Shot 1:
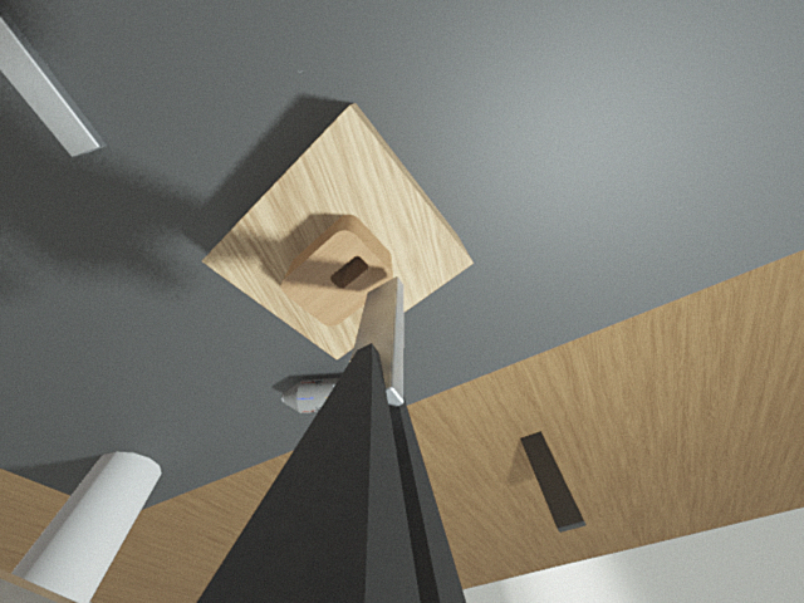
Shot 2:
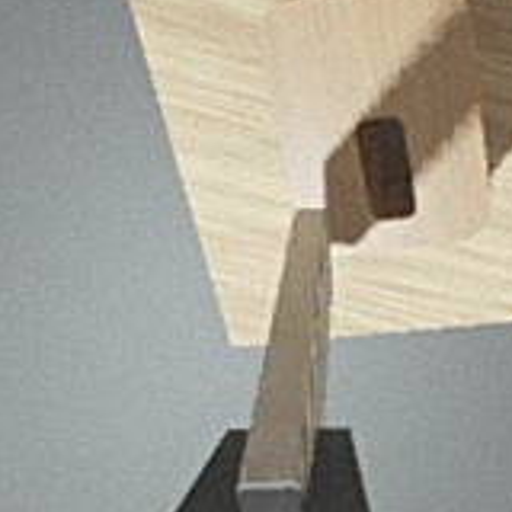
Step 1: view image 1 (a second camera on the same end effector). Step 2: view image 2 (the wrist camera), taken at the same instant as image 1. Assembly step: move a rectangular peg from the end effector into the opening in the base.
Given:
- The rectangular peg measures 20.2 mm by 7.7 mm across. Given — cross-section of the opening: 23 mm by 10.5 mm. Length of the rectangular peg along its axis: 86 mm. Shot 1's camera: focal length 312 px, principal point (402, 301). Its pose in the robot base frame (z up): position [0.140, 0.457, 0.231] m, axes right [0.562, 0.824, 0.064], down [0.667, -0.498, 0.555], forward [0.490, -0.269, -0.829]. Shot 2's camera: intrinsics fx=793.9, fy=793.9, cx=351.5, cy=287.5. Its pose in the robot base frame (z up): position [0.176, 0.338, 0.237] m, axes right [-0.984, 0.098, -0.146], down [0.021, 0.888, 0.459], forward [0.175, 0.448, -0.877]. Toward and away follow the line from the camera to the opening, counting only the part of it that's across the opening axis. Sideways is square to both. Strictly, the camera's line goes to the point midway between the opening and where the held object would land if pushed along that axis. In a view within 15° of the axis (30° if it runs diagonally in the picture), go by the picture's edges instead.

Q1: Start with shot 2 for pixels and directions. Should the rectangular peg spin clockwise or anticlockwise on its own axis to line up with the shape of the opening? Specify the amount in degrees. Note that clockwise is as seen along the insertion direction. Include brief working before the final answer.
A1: Across its tip, its midline runs from (295, 252) to (331, 251)
Matched to the opening, that would run from (296, 254) to (331, 248)
So it's rolled about 9° clockwise
=> 9° anticlockwise
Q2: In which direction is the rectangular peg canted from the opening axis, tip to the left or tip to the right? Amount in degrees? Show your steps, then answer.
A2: Tip at (313, 251)
50 mm back along its center line: (297, 382)
If it were straight, that would be at (254, 382)
The difference has a component of 39.4 px to the right
At about 6.28 px/mm, that's 39.4 / 6.28 = 6.3 mm
Its tail end leans asin(6.3 / 50) = 7° that way, so its tip points to the left
=> 7° left
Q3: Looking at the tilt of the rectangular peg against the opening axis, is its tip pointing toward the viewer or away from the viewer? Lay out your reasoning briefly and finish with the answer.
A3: If it were straight, the rectangular peg would be seen about 27° from end-on
It's seen about 25° from end-on
Its tail end leans 27 - 25 = 2° toward the viewer, so its tip points away from the viewer
=> Away
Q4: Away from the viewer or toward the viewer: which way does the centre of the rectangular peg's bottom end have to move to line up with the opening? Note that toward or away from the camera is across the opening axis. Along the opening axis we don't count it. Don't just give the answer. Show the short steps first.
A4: Shot 2: tip at (313, 251), opening at (386, 170)
Shot 1: tip at (385, 289), opening at (349, 272)
Let g be the gap along the axis, d the offset away from shot 2's camera, and s the offset to the right in shot 2
s ≈ -8.2 mm
In shot 2 it looks 21.1 mm out along the axis: 0.34 g + 0.94 d + 0.06 s = 21.1
In shot 1 it looks 5.7 mm out along the axis: 0.48 g - 0.32 d - 0.81 s = 5.7
Solving: g = 10.8 mm, d = 19.1 mm
=> Toward
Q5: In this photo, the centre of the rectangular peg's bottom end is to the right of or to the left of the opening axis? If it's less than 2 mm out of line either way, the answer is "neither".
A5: Left
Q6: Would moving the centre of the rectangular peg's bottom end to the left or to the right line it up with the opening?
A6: Right
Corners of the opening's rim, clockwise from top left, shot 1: (328, 278), (357, 254), (370, 267), (341, 290)
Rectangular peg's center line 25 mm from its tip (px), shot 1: (382, 311)
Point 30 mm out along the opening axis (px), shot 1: (344, 302)
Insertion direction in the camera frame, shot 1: [-0.06, -0.55, 0.83]
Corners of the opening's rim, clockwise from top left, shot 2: (352, 122), (401, 115), (418, 217), (371, 222)
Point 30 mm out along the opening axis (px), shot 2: (368, 224)
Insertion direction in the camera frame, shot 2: [0.15, -0.46, 0.88]
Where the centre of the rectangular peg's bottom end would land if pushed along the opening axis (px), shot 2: (322, 231)
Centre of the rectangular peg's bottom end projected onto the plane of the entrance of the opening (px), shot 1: (385, 279)
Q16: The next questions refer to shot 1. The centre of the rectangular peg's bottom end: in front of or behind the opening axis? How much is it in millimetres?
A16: 3.0 mm behind
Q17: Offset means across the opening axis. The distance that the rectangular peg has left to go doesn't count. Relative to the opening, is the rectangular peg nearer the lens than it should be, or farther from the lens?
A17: Farther
